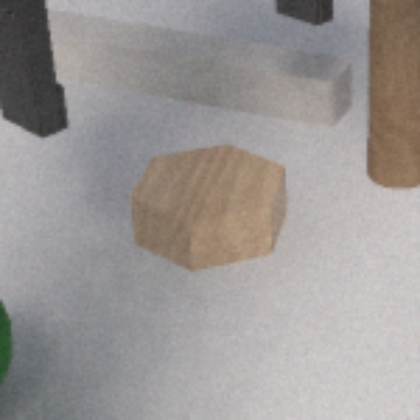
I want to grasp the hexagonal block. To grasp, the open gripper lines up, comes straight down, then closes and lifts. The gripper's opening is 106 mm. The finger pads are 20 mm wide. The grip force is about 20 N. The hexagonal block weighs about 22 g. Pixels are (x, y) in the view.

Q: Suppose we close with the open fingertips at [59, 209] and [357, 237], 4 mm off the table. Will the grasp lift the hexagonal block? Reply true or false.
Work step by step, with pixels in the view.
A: Way in: clear.
The fingers overlap it by 15 mm from their tips.
Width at the pads: 47 mm
Once gripped, the pads press on it head-on.
Weight: about 22 g
Center of mass: [211, 204], 5 mm horizontally from the middle of where it's gripped
The pads can hold that.
Answer: true
